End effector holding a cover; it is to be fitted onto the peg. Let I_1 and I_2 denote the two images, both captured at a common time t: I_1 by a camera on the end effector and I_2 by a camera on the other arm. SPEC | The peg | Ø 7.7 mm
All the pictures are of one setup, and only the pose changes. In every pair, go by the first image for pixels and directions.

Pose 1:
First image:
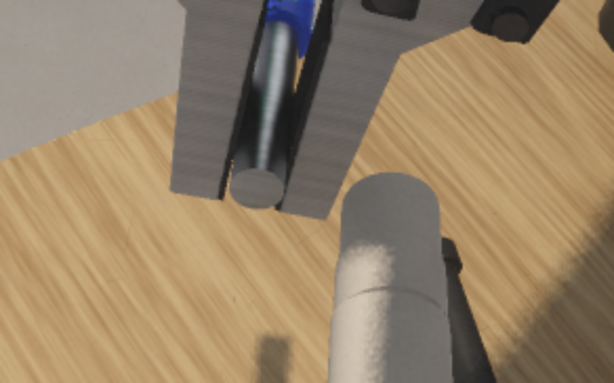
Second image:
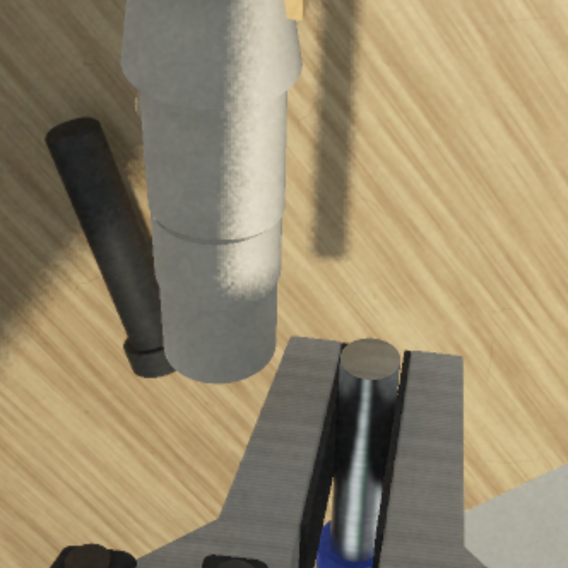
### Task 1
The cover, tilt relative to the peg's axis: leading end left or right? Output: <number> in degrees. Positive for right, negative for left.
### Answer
0
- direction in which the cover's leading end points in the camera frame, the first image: [0.00, -0.77, 0.64]

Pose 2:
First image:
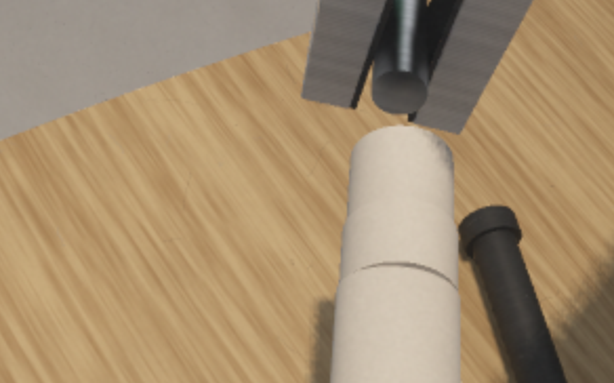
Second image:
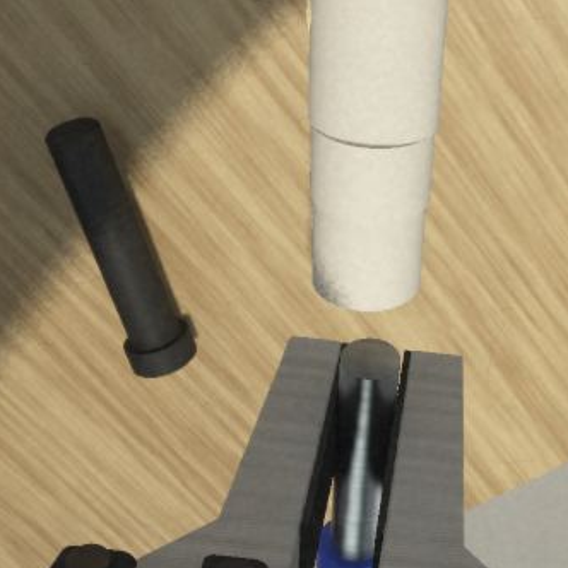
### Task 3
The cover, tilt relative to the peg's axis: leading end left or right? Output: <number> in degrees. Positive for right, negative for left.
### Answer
0
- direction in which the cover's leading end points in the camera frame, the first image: [0.03, -0.86, 0.51]

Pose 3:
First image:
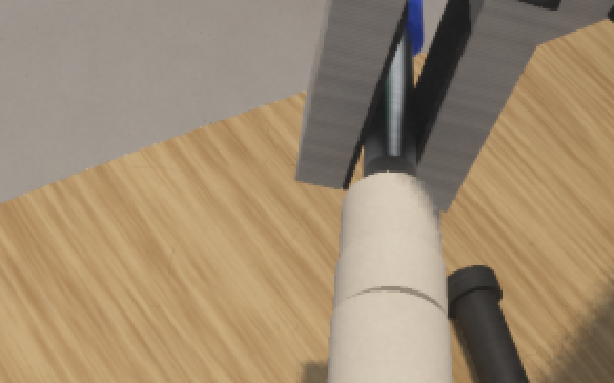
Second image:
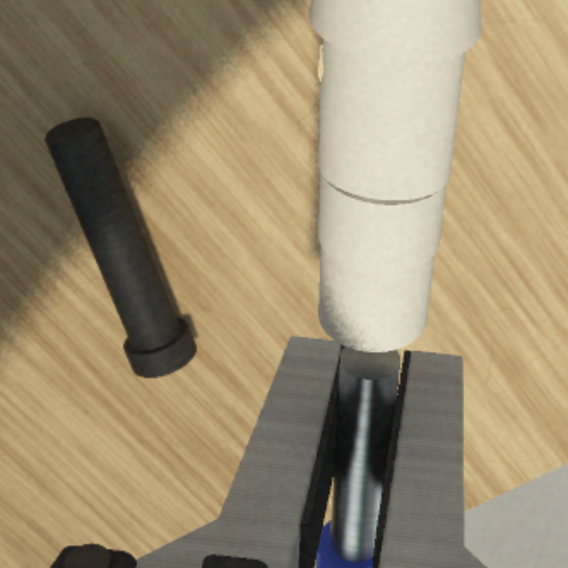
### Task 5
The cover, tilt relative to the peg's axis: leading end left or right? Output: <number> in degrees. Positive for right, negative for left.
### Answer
0
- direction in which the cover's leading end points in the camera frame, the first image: [0.00, -0.77, 0.64]
